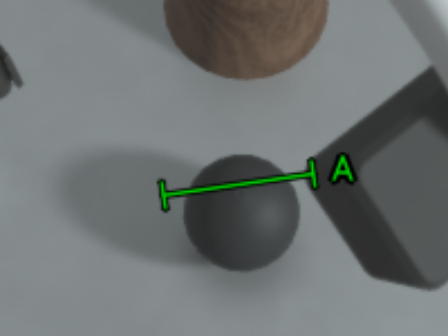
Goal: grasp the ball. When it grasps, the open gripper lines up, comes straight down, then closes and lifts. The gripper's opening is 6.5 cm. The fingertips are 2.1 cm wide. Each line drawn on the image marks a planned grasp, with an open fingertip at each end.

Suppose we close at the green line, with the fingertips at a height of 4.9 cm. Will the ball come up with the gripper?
No
